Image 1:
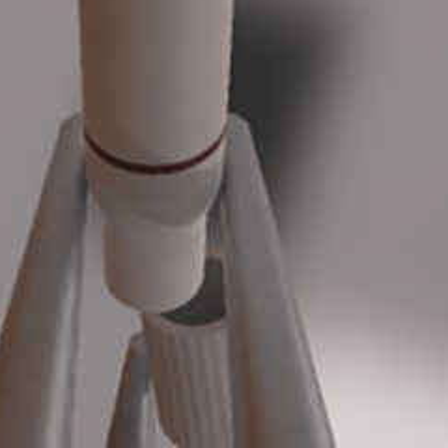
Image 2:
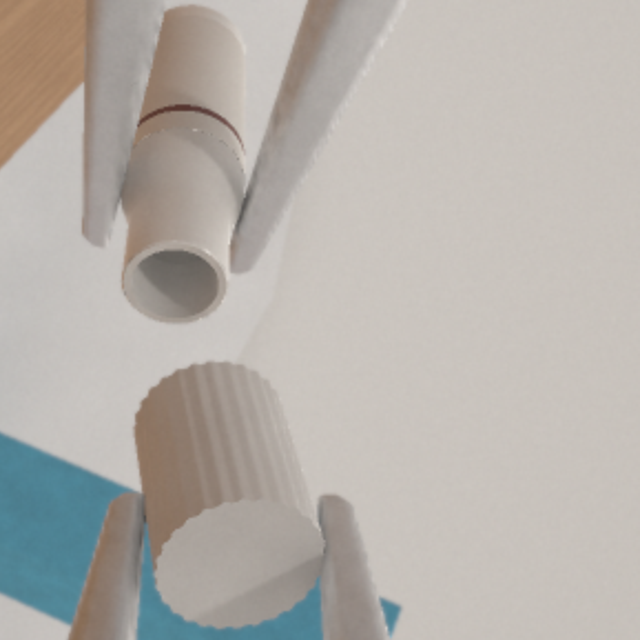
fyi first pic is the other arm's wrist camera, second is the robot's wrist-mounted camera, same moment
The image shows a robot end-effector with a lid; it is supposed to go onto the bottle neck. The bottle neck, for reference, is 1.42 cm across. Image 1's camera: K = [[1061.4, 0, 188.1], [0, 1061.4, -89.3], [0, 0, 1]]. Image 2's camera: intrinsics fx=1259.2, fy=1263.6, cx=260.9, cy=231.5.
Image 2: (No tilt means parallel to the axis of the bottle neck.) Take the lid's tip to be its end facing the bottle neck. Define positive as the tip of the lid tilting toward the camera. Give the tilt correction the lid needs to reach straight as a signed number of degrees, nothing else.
8
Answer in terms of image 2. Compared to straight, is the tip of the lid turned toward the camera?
No
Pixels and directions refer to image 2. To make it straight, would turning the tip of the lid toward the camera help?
Yes
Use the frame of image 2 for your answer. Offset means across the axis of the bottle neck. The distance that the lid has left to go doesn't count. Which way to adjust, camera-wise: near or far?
Near.
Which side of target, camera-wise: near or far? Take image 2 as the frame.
Far.
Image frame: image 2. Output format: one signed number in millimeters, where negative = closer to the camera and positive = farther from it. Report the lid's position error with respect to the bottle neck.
9.7
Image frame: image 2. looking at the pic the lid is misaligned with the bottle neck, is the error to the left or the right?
to the right
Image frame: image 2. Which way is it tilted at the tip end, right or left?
left
